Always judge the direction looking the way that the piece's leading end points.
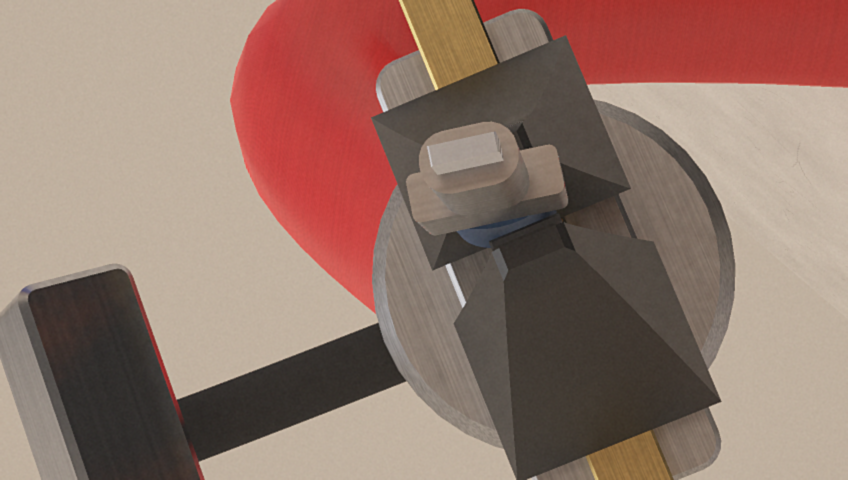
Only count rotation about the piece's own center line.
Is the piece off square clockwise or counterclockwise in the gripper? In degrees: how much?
counterclockwise, 11°
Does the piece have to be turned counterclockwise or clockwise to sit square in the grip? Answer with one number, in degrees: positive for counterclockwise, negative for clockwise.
-11
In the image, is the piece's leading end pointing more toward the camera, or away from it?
toward
